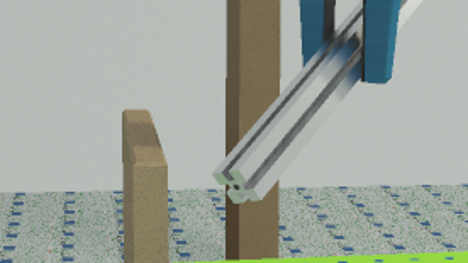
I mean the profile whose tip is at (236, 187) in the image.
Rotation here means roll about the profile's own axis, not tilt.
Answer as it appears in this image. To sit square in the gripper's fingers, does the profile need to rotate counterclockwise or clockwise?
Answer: Clockwise

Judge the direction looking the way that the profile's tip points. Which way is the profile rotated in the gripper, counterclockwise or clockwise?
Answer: Clockwise

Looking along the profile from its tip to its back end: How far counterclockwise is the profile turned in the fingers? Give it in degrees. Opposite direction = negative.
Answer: 17

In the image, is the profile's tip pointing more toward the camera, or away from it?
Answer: Toward

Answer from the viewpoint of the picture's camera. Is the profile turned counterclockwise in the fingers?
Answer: Yes
